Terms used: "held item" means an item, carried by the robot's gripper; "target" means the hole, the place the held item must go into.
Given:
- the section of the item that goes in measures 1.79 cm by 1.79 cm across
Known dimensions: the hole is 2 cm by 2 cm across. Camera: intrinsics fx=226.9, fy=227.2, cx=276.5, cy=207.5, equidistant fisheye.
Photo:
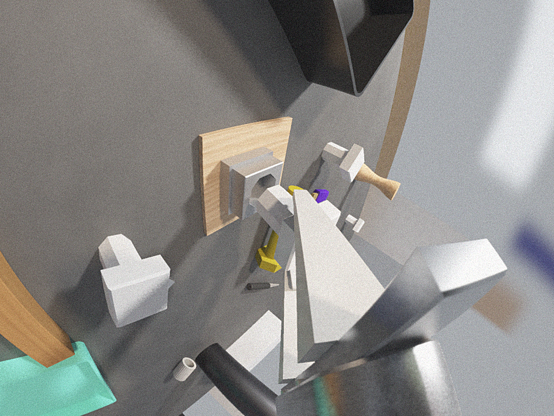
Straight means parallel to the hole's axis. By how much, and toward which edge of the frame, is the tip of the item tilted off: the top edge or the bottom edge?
9° toward the top edge

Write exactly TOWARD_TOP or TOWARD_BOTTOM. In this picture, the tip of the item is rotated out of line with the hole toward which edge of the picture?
TOWARD_TOP

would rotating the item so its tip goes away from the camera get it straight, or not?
no

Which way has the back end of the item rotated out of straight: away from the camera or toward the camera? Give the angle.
Toward the camera, 6°

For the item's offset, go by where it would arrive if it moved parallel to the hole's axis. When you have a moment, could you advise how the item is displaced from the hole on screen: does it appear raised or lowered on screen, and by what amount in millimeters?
Lowered, 1.6 mm

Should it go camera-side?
No.

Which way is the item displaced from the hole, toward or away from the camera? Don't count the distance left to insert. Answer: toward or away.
toward

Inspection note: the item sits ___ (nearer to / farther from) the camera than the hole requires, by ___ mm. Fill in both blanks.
Nearer to, 1.8 mm
